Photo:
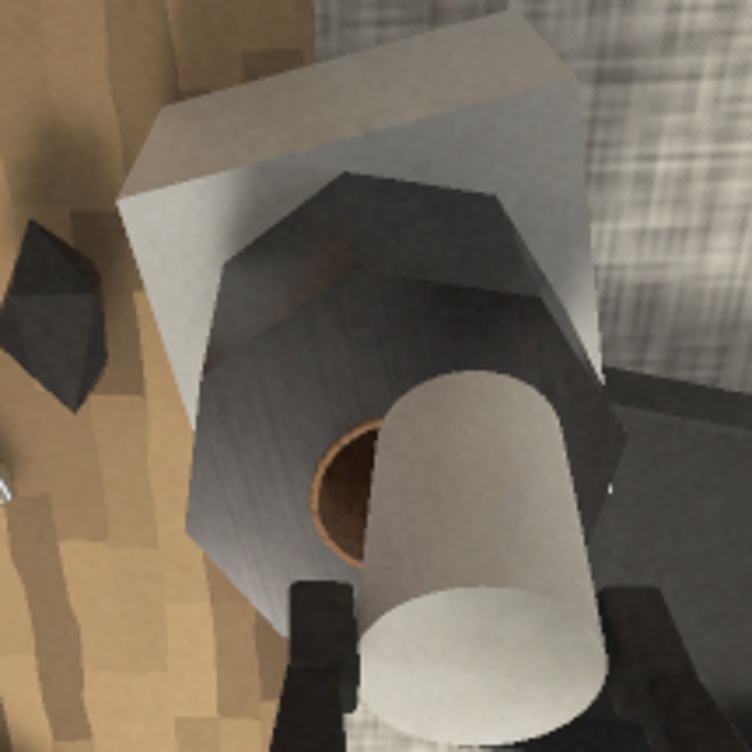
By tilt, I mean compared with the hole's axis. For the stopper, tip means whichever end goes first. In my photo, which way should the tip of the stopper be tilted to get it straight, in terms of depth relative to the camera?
Away from the camera

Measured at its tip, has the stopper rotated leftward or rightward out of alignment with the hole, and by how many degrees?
Rightward, 5.9°

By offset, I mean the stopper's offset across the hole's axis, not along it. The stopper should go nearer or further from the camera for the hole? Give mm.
Further, 20.7 mm.

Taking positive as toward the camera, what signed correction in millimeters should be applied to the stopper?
-20.7 mm

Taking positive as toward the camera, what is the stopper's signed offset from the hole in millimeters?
+20.7 mm

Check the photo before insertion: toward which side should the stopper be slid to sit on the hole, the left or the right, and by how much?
The left, 12.3 mm

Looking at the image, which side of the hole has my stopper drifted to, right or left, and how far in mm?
Right, 12.3 mm
